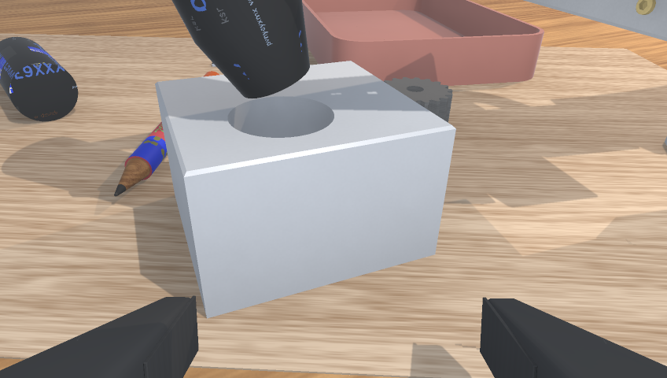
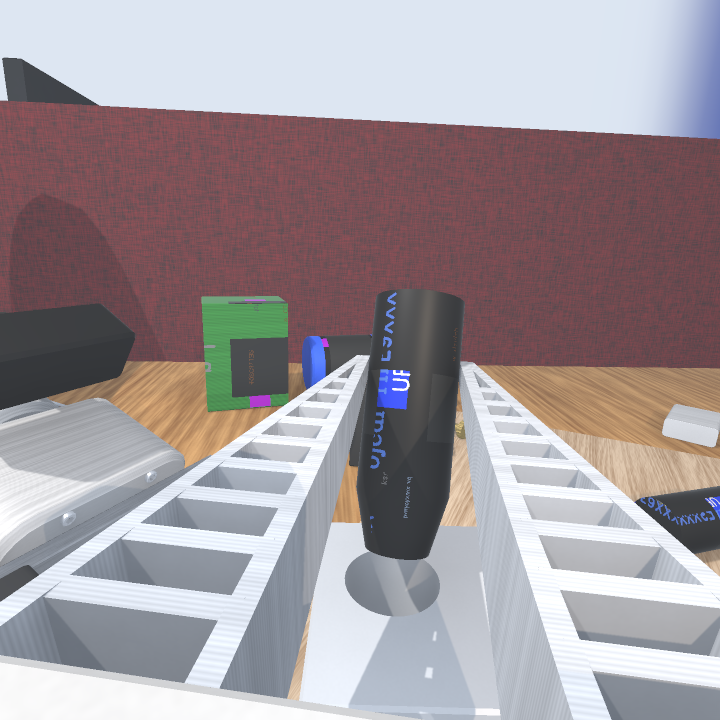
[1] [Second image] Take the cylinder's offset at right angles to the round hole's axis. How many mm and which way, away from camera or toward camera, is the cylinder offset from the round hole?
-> 1.0 mm away from the camera.
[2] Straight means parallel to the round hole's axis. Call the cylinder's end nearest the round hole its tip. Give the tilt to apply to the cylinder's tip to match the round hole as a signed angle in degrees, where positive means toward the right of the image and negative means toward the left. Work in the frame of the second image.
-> +2°
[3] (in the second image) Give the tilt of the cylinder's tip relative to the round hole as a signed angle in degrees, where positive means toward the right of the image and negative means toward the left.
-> -2°
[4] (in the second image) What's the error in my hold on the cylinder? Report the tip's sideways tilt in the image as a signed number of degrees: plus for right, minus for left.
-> -2°
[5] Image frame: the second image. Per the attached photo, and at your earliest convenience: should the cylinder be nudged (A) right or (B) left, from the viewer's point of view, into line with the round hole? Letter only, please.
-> B
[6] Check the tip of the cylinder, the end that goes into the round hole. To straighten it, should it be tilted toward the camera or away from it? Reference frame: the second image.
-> Away from it
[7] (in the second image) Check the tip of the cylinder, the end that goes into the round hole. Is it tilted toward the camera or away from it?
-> Toward the camera
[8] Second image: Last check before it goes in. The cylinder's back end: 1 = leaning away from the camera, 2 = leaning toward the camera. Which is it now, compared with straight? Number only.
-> 1
